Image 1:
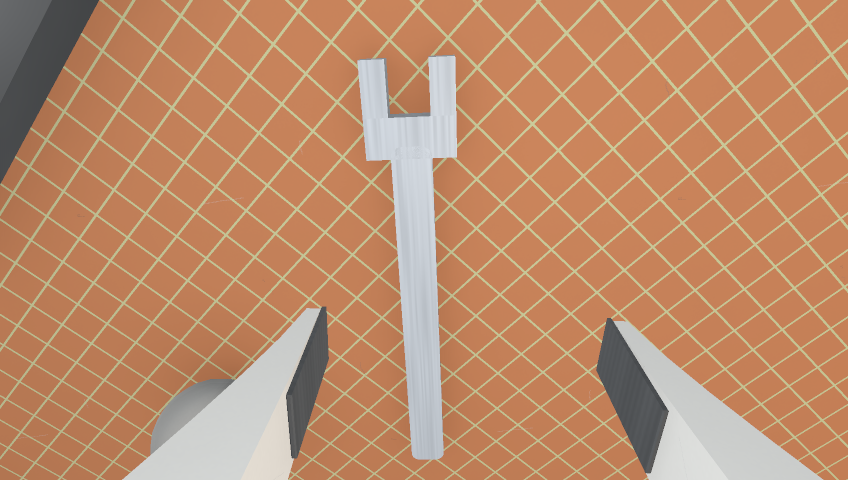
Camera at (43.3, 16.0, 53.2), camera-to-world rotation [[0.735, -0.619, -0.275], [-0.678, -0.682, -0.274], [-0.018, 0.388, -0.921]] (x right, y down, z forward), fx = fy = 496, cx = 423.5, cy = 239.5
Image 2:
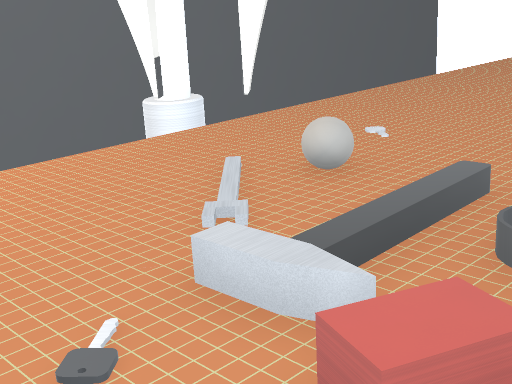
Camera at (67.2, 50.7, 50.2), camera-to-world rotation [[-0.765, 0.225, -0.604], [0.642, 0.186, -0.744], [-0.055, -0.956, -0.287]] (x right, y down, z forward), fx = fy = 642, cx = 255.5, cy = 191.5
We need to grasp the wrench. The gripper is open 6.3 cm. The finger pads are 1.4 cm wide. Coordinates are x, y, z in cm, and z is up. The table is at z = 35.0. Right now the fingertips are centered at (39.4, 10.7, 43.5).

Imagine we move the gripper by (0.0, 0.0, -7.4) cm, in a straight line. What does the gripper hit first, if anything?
Nothing

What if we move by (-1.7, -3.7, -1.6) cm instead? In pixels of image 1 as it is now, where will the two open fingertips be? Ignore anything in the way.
(391, 417) and (609, 426)

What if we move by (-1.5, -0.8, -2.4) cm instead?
(327, 333) and (545, 342)

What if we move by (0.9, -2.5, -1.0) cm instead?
(428, 351) and (671, 361)

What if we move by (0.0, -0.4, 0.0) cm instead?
(338, 342) and (609, 353)

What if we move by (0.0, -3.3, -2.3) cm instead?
(426, 360) and (642, 369)

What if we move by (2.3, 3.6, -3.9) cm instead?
(318, 119) and (551, 128)

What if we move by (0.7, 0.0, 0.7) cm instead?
(343, 332) and (638, 344)

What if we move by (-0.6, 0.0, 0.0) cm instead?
(310, 347) and (579, 359)
